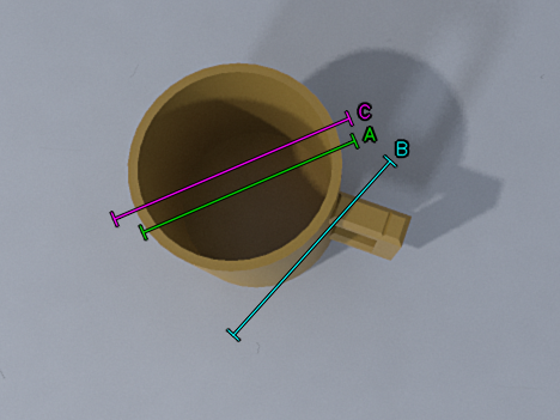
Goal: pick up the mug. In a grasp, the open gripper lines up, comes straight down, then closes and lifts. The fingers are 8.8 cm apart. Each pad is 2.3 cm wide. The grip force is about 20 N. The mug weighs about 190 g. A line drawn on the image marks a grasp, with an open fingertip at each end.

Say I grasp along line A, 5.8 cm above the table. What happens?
It's held firmly, and lifts cleanly.
